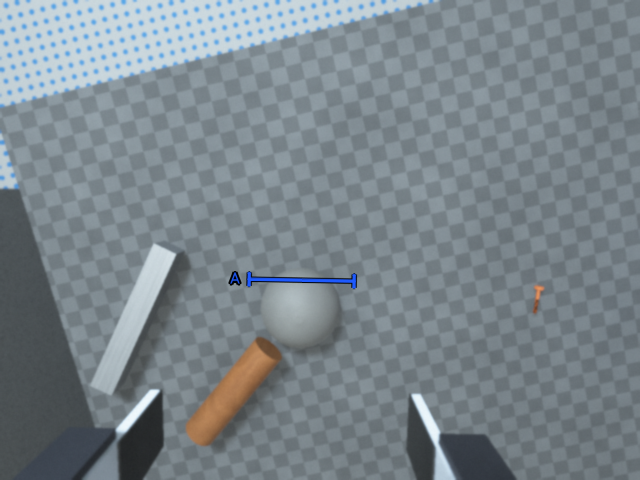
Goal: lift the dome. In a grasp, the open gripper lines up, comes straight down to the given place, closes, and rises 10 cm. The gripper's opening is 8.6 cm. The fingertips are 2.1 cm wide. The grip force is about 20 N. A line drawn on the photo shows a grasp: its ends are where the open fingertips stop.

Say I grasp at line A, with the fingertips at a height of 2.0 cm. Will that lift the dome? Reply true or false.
false
